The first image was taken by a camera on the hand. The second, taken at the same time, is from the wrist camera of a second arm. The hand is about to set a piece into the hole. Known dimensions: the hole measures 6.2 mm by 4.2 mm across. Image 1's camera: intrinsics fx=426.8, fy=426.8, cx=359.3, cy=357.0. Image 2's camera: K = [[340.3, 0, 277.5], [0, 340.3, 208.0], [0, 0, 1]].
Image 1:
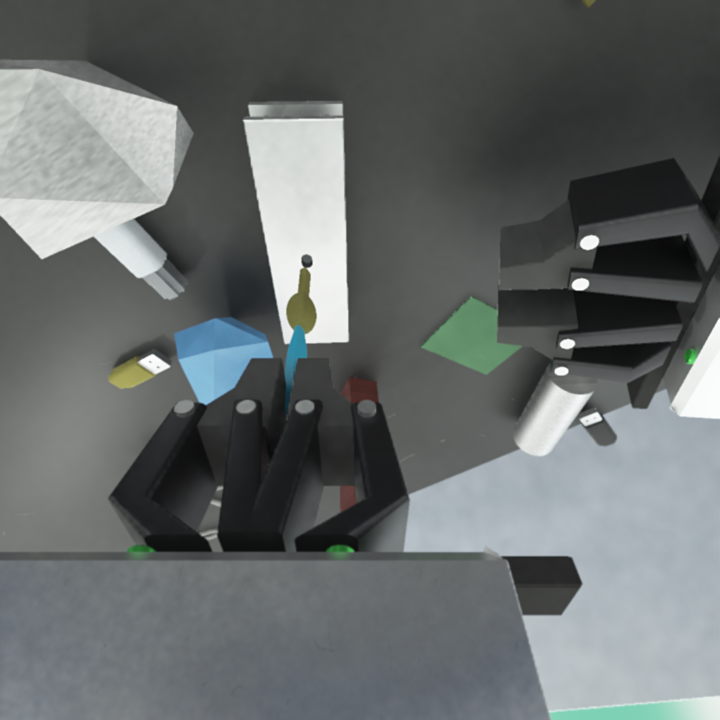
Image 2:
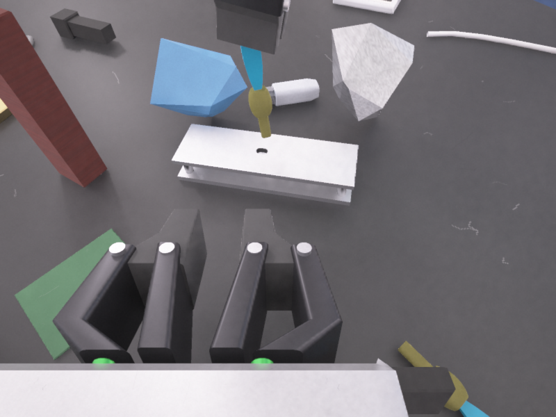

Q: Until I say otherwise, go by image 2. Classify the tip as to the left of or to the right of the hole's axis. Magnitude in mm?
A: Right, 3 mm

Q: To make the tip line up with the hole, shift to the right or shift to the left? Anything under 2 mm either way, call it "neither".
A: Left

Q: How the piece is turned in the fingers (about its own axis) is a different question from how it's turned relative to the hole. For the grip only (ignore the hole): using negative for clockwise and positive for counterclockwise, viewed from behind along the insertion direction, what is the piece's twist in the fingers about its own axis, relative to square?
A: 23°

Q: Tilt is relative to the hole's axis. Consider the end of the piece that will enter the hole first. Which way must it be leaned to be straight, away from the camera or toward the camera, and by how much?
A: Away from the camera, 4°

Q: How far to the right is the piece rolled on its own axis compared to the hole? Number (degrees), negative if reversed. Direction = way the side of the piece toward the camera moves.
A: 24

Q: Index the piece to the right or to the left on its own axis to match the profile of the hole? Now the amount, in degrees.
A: Left, 24°

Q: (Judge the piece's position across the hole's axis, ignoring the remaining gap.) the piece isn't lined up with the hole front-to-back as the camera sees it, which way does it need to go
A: back, away from the camera

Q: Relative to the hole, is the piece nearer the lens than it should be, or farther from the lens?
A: Nearer

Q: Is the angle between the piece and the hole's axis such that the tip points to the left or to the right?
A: Right

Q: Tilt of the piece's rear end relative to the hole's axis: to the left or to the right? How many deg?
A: Left, 6°
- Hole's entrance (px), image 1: [306, 261]
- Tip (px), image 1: [305, 272]
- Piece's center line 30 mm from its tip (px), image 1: [299, 333]
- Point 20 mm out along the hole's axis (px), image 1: [305, 292]
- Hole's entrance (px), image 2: [261, 151]
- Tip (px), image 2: [266, 135]
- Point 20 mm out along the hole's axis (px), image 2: [259, 123]
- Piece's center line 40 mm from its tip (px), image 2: [253, 64]
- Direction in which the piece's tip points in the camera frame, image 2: [0.12, 0.64, 0.76]
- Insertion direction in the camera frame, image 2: [0.02, 0.59, 0.80]
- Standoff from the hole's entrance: 12 mm
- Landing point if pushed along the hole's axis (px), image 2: [267, 151]
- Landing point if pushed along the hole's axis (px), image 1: [306, 254]
